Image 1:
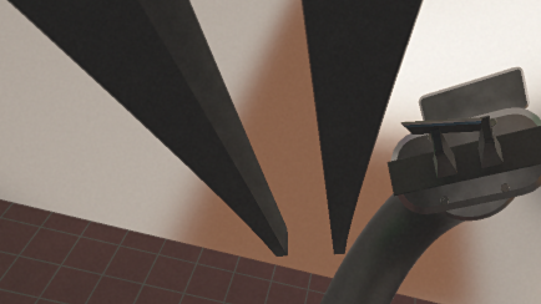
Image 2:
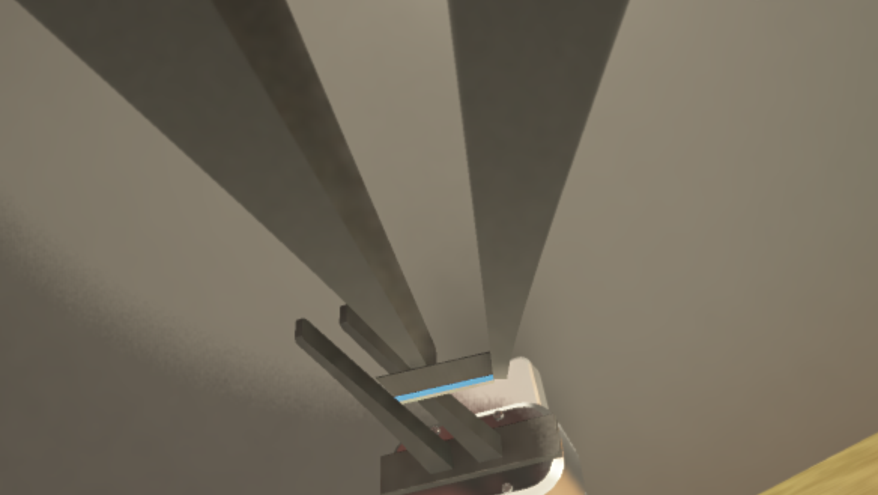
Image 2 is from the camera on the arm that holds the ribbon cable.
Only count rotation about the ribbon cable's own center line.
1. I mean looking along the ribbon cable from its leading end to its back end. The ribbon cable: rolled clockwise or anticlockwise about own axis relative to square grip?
Clockwise
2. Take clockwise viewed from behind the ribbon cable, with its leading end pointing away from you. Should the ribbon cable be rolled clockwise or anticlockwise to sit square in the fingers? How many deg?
11° clockwise
